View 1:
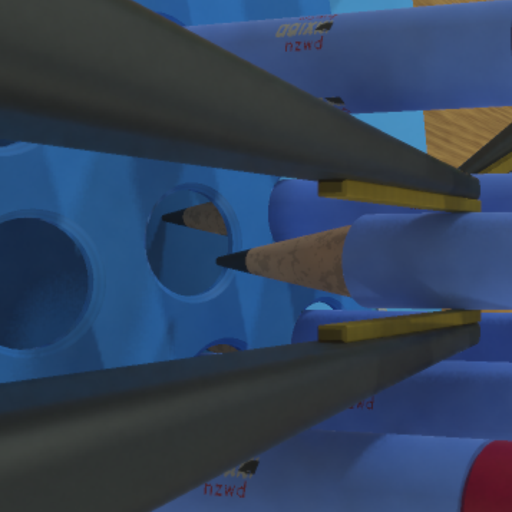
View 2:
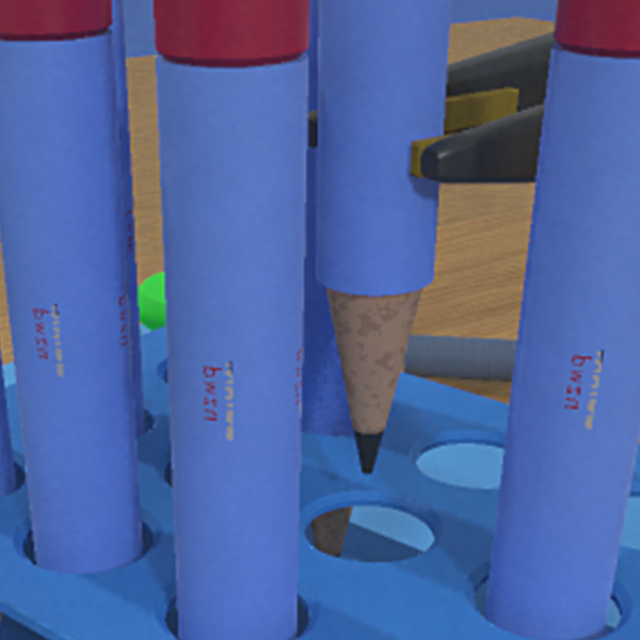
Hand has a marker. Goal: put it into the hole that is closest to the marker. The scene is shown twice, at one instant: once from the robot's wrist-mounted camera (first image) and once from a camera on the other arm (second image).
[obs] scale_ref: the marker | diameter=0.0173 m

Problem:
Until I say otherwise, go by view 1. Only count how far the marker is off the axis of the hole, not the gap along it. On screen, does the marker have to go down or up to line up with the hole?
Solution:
Up
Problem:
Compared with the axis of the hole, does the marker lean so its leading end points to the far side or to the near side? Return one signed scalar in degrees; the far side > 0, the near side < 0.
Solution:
-1
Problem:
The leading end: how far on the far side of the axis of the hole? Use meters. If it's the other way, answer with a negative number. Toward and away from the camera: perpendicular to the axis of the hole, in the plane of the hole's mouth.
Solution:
-0.0023
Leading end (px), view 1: (219, 261)
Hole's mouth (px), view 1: (196, 243)
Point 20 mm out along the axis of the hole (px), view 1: (283, 242)
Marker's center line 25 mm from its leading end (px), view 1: (333, 261)
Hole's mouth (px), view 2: (369, 524)
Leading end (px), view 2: (367, 472)
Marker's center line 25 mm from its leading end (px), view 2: (372, 325)
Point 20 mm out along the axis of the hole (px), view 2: (375, 411)
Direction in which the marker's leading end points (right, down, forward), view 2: [0.03, 0.85, 0.52]
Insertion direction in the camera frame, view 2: [0.01, 0.86, 0.51]
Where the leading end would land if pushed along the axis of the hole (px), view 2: (365, 511)
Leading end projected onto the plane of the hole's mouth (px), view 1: (187, 261)
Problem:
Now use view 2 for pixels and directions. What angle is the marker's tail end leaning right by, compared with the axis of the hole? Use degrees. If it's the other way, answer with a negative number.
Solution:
-1
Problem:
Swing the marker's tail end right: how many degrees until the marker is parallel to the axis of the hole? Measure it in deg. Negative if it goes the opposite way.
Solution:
+1
